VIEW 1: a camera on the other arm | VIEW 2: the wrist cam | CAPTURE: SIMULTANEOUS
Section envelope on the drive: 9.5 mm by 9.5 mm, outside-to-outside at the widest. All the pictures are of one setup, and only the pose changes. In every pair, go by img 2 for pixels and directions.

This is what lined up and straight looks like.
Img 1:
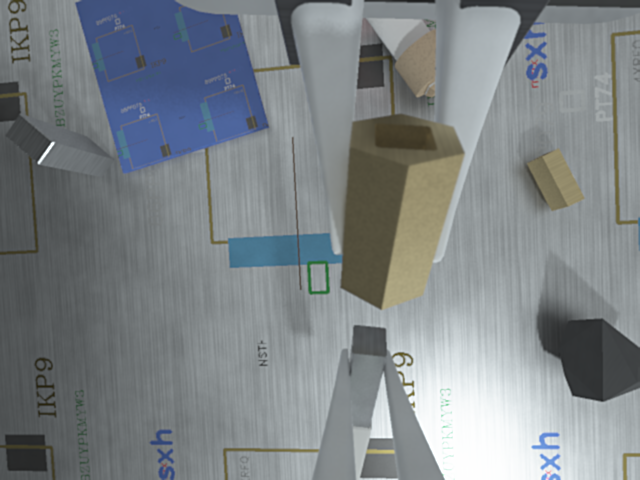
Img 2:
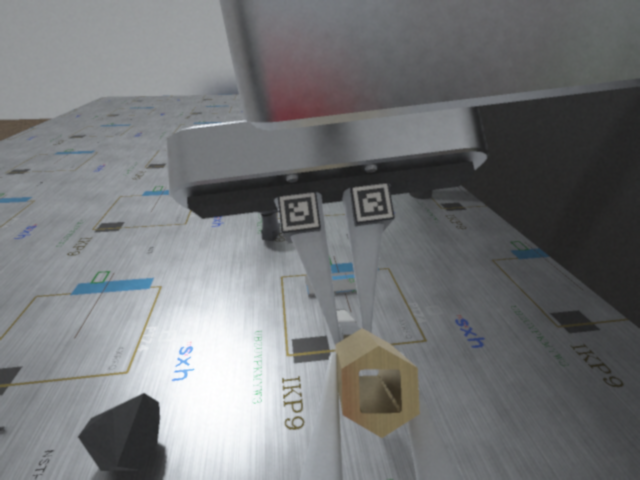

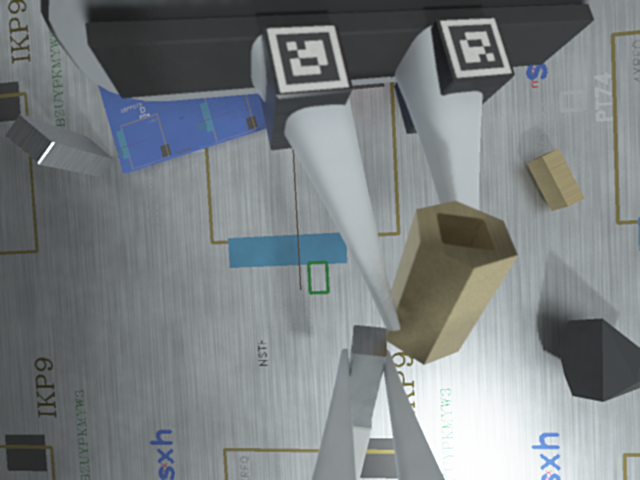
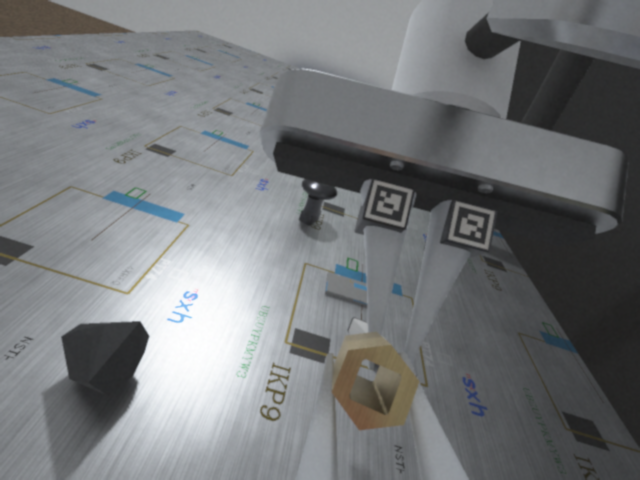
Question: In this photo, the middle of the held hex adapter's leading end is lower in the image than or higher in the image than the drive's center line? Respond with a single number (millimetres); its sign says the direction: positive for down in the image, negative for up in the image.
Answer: -4.9
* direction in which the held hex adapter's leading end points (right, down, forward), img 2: [0.05, 0.16, 0.99]
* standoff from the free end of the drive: 7.8 mm

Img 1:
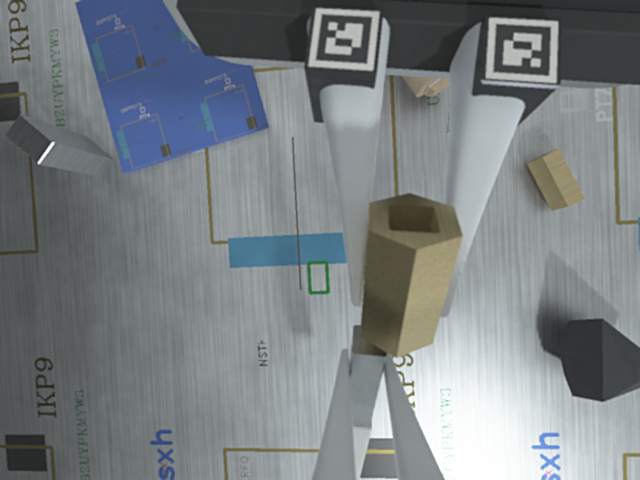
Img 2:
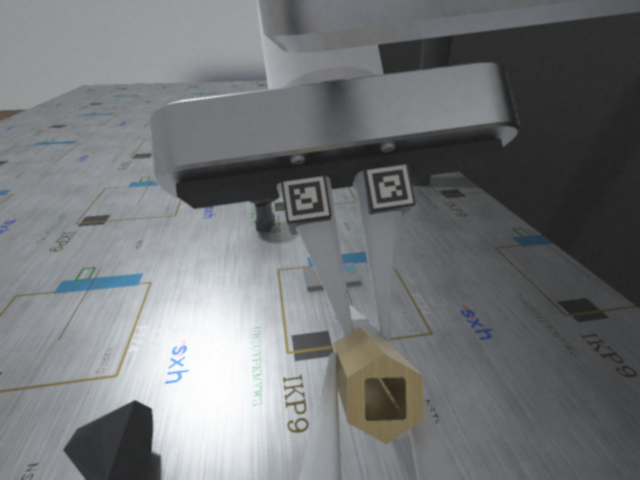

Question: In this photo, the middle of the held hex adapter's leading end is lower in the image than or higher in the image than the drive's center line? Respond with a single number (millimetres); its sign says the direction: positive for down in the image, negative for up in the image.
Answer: 0.5
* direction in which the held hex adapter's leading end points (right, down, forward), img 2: [-0.06, 0.05, 1.00]
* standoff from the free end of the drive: 7.8 mm
